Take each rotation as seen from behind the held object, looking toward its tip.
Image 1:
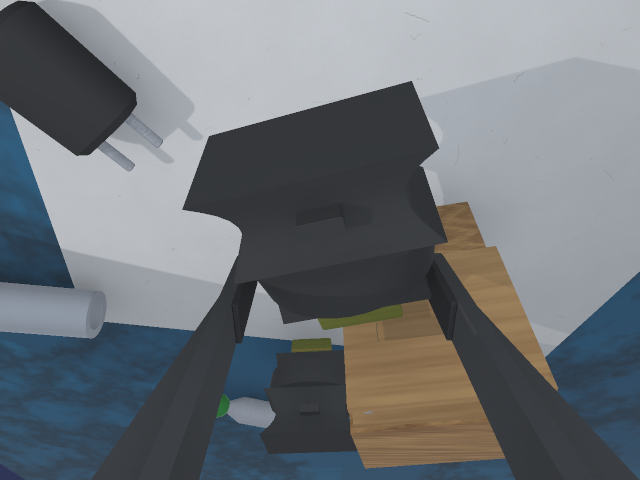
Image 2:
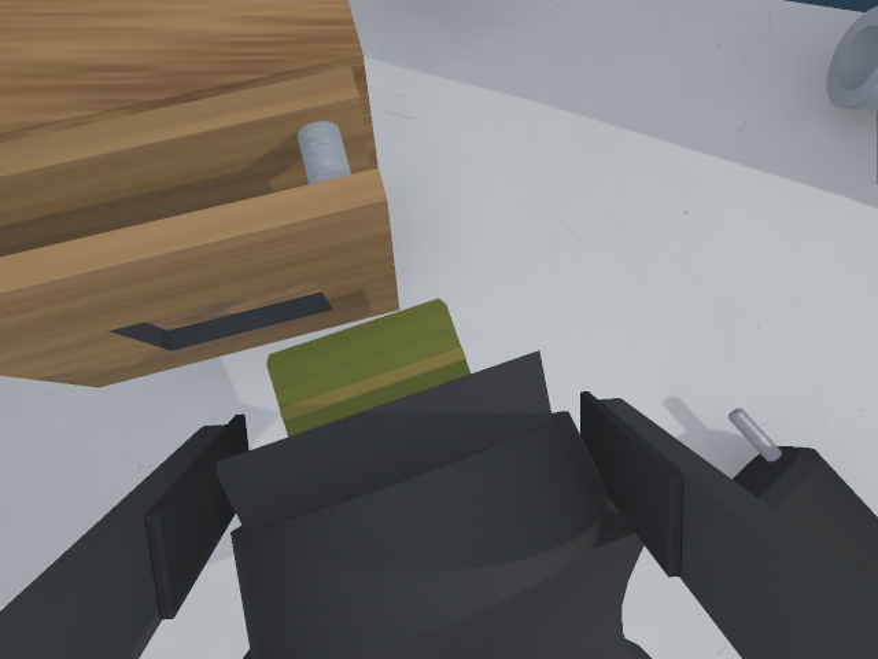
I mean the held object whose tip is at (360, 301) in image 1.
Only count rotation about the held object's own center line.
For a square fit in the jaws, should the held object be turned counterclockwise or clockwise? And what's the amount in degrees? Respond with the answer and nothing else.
0°
